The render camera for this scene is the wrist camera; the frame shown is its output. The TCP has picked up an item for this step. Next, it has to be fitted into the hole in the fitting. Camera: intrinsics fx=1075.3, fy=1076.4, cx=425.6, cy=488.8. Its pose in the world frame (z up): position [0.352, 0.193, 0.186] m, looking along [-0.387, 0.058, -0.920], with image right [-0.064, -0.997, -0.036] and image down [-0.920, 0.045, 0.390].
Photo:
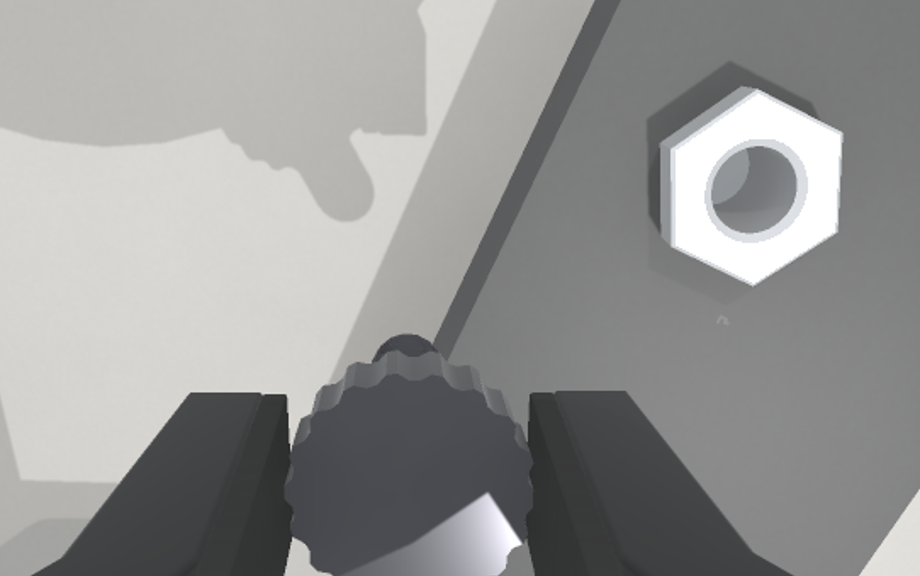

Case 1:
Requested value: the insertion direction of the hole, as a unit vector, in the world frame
[0.00, 0.00, -1.00]
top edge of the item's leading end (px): (407,333)
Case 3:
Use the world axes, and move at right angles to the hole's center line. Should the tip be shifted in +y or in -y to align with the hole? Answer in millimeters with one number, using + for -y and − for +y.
36.7
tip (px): (407,368)
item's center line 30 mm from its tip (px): (409,462)
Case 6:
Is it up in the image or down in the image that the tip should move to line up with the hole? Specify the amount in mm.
up, 18.5 mm
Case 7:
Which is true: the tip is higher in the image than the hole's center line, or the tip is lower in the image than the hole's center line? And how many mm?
lower, 18.5 mm
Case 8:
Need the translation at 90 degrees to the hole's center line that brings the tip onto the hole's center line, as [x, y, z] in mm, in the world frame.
[16.2, -36.7, 0.0]
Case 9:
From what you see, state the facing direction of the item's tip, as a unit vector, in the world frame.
[-0.03, 0.06, -1.00]
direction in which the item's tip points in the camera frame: [-0.02, -0.36, 0.93]
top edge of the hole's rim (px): (761,147)
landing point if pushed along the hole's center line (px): (408,363)
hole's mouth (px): (756,191)
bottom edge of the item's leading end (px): (407,402)
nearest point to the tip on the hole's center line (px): (760,194)
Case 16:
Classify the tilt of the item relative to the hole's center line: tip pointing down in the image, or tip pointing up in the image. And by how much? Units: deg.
down, 2°
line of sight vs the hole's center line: 16°
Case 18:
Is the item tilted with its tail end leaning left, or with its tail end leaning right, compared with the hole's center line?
right
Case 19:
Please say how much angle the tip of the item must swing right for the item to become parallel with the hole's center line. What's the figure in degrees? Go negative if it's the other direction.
3
